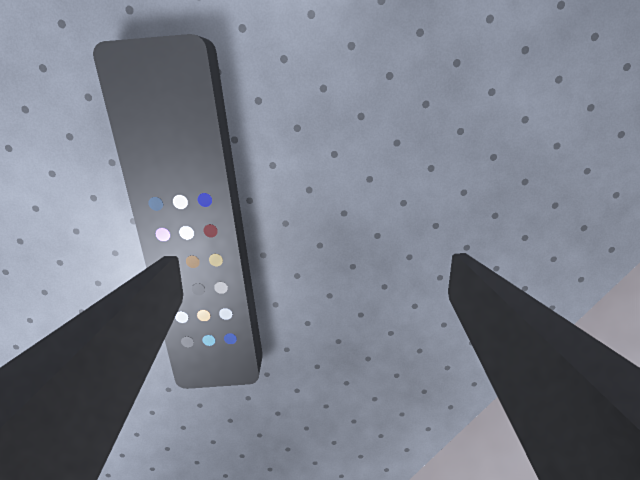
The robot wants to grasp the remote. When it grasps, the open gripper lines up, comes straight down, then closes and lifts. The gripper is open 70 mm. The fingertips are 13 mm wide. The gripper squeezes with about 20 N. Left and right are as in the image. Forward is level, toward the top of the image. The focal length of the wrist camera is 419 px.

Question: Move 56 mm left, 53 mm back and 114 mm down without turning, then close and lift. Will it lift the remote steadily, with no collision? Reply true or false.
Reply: true
